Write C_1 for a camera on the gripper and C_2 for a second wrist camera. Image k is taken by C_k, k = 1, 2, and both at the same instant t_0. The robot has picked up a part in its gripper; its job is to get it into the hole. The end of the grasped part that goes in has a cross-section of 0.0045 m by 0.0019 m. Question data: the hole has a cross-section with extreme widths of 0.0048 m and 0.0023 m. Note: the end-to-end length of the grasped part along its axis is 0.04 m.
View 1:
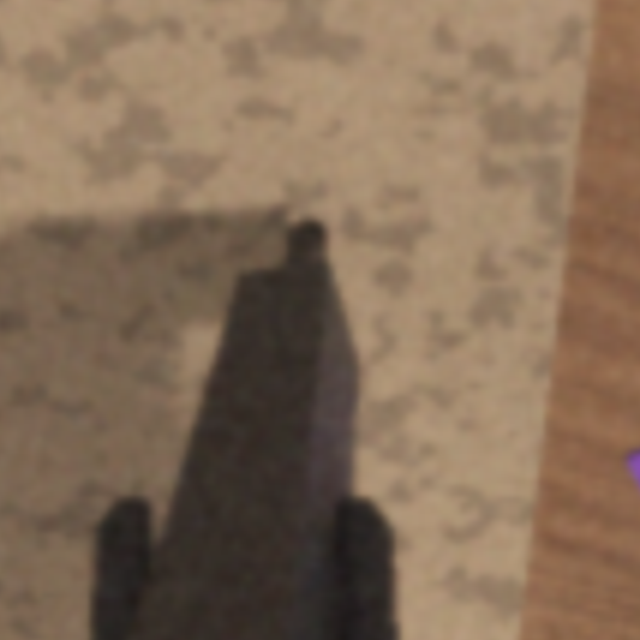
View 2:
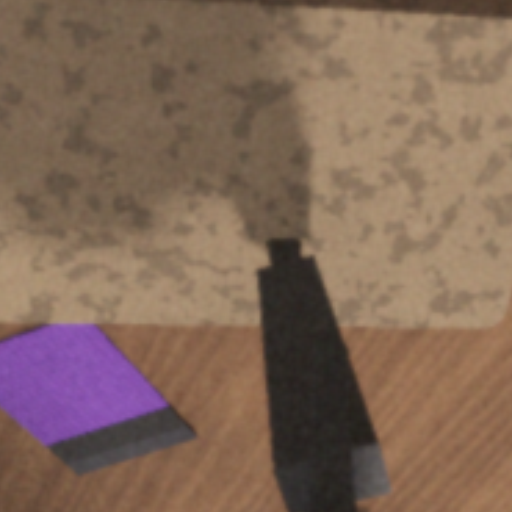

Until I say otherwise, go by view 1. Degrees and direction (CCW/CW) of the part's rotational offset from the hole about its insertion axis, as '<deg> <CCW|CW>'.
15 CCW
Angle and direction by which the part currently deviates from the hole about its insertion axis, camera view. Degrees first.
15° counterclockwise
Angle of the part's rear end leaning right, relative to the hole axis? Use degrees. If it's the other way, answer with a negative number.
-6
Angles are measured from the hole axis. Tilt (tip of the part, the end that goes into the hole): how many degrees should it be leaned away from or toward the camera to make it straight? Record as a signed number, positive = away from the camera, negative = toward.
-5°
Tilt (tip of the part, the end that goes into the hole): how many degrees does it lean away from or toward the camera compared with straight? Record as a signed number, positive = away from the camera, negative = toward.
5°
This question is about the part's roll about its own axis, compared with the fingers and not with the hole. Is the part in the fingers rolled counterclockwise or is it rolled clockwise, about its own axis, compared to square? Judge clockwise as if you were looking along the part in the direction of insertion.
counterclockwise
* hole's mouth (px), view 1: [308, 249]
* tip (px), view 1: [308, 257]
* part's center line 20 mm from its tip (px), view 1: [275, 473]
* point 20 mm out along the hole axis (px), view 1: [315, 487]
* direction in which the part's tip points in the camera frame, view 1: [0.07, -0.72, 0.69]
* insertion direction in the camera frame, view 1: [-0.05, -0.78, 0.62]
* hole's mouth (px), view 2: [283, 245]
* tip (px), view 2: [283, 249]
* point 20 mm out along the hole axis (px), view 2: [290, 362]
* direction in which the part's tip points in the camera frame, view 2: [-0.20, -0.74, 0.64]
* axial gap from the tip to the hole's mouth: 0.7 mm
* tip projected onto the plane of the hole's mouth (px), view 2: [283, 245]
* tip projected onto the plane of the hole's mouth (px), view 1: [308, 249]
